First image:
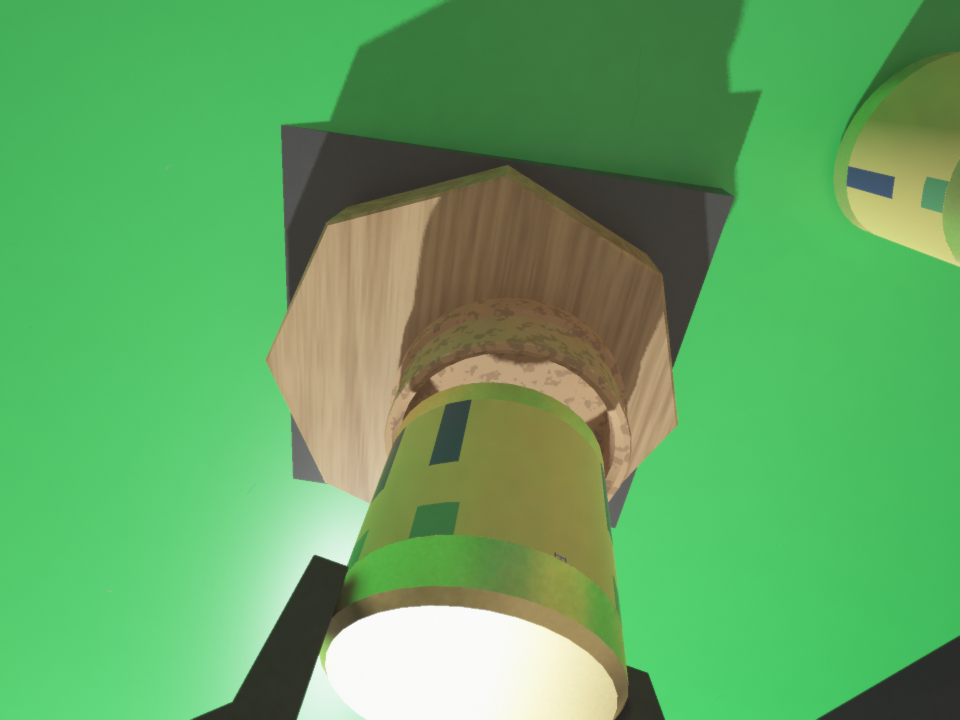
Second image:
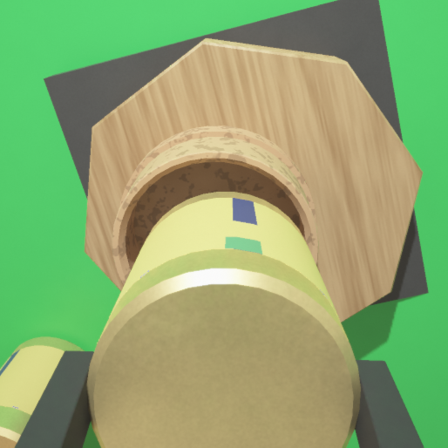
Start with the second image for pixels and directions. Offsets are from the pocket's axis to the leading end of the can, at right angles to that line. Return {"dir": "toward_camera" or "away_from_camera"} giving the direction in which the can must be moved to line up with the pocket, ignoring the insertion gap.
{"dir": "toward_camera"}
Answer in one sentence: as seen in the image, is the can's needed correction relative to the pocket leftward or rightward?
Its needed correction is leftward.
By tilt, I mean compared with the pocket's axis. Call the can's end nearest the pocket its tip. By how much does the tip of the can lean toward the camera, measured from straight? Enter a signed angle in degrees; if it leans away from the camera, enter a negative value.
-6°
